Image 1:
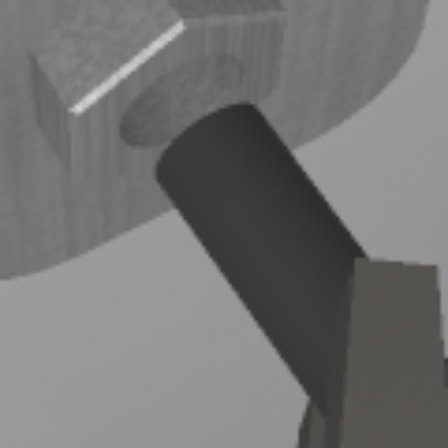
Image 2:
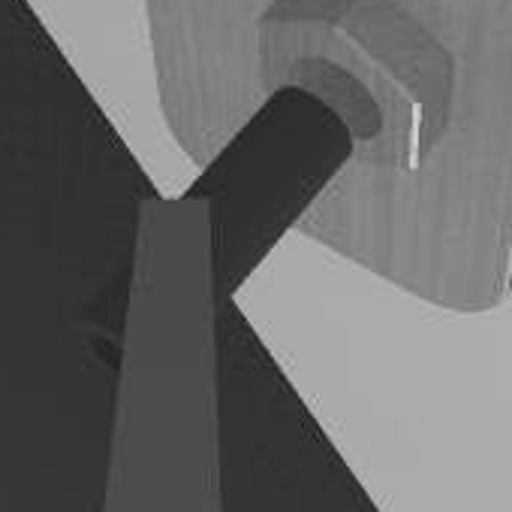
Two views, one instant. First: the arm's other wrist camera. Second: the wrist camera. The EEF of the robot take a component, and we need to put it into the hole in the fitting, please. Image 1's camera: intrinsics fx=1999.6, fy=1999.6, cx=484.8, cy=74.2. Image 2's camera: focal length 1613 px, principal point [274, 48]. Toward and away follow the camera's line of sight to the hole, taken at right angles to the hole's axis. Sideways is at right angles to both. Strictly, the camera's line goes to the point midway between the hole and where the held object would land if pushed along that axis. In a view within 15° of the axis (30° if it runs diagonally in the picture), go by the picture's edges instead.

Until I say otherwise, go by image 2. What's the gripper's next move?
It's lined up and straight, so slide it straight in.
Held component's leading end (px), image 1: [208, 145]
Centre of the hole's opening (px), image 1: [182, 101]
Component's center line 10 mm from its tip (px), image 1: [296, 267]
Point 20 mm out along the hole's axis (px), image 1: [351, 355]
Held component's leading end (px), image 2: [312, 123]
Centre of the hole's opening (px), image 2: [334, 98]
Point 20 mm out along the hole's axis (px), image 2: [186, 280]
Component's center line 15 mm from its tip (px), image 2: [194, 259]
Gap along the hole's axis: 3.4 mm
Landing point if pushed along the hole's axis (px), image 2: [335, 95]
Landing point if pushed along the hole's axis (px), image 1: [181, 105]
